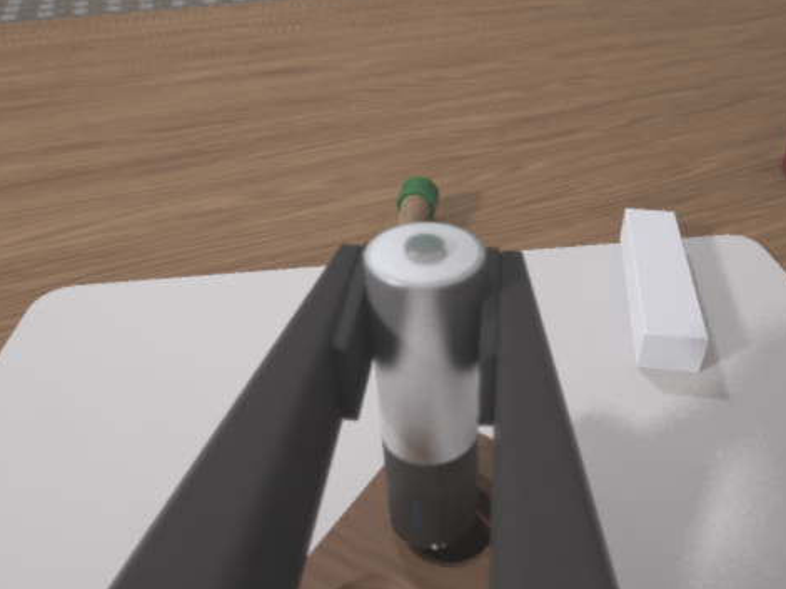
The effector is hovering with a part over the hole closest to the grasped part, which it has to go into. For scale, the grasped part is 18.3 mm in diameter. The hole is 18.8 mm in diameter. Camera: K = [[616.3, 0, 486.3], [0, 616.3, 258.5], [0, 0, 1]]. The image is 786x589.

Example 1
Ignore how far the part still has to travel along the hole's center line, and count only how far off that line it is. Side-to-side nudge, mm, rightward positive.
4.3 mm
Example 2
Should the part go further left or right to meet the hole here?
right
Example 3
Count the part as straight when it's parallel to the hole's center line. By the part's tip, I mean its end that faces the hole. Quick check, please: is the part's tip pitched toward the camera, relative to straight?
Yes
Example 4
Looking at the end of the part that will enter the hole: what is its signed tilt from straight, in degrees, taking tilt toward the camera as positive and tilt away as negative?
3°
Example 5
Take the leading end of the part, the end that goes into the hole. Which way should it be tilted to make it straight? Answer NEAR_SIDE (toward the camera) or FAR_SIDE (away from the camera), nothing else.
FAR_SIDE
